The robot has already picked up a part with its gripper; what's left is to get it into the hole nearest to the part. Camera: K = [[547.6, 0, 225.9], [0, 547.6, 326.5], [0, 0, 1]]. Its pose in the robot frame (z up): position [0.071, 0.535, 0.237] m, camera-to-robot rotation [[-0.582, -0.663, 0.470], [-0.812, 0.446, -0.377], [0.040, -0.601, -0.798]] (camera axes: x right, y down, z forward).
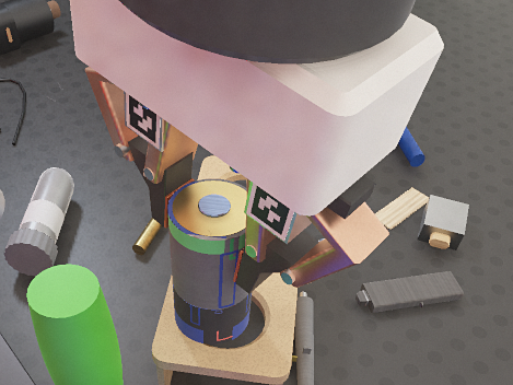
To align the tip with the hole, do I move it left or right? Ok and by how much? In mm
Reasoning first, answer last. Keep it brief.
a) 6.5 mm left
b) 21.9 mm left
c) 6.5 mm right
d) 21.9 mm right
Tip at (212, 314), hole at (226, 313)
Gap along the axis ≈ 1.4 mm
Pushed straight in, it lands at (211, 316)
Its miss has a component of 14.6 px left
Scale that way ≈ 2.24 px/mm
Offset = 14.6 / 2.24 = 6.5 mm
Answer: c

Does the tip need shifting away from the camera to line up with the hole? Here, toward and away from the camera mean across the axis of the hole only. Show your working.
Tip at (212, 314), hole at (226, 313)
Gap along the axis ≈ 1.4 mm
Pushed straight in, it lands at (211, 316)
Its miss has a component of 3.7 px toward the camera
Scale that way ≈ 1.76 px/mm
Offset = 3.7 / 1.76 = 2.1 mm
Answer: Yes

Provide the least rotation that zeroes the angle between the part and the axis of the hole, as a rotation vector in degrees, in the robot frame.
[0, 0, 0]

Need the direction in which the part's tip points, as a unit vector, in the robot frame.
[-0.01, 0.00, -1.00]

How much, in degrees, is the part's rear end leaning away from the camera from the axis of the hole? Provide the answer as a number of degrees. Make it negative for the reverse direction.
0

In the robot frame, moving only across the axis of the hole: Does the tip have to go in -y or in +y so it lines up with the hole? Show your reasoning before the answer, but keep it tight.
Move right ≈ 6.5 mm, along [-0.61, -0.79, 0.00]
Move away from the camera ≈ 2.1 mm, along [0.79, -0.61, 0.00]
y: 6.5 × -0.79 + 2.1 × -0.61 = -6.4 mm
Answer: -y
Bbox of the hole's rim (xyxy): [187, 284, 265, 345]
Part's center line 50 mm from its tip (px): (213, 230)
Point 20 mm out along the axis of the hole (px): (228, 283)
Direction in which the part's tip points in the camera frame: [-0.03, 0.61, 0.80]
